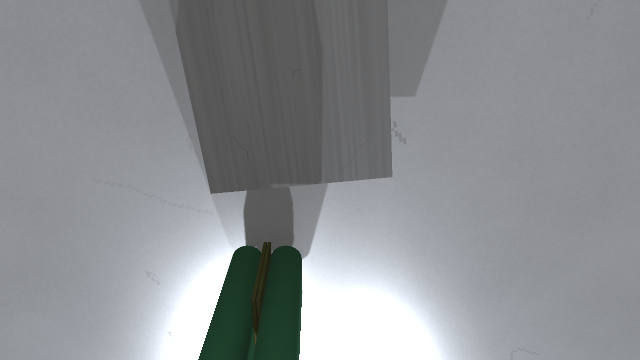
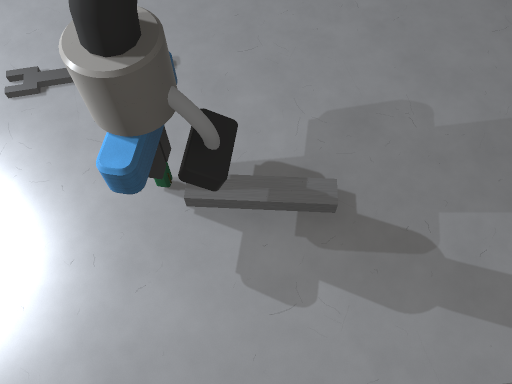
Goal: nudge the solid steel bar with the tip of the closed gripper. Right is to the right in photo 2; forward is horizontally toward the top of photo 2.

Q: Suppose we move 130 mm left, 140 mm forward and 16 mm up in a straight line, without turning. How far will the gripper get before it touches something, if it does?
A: All the way
